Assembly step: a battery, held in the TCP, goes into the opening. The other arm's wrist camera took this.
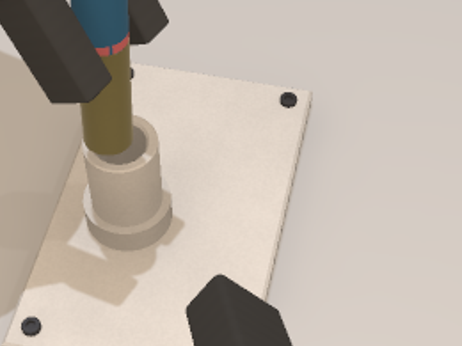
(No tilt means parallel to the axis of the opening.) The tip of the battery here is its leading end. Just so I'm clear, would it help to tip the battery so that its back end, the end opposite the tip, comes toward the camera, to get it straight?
Yes

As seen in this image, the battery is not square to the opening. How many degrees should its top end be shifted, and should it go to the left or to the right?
3 degrees, to the left

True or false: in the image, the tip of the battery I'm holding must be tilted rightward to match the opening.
True

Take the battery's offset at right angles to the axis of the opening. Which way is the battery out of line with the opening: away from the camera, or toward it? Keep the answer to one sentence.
It is out of line toward the camera.

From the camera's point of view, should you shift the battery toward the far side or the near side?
The far side

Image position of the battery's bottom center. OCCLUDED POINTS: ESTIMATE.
(108, 138)

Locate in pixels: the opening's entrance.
(120, 141)

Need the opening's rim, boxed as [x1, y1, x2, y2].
[93, 121, 146, 162]

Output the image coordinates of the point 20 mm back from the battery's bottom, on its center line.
(103, 68)

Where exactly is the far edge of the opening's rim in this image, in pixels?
(117, 121)

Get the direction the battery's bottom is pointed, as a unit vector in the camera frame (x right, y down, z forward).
[0.00, 0.63, 0.78]

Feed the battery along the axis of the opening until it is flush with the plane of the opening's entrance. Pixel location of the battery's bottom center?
(110, 153)
